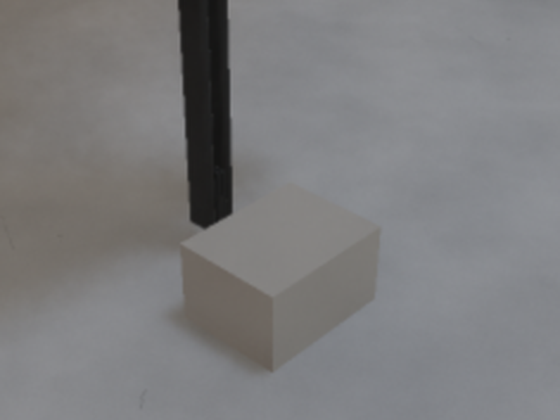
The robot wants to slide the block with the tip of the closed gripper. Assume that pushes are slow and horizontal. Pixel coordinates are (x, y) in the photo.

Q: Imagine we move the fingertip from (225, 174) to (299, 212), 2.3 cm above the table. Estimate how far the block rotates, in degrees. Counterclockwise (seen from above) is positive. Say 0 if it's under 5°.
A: -19
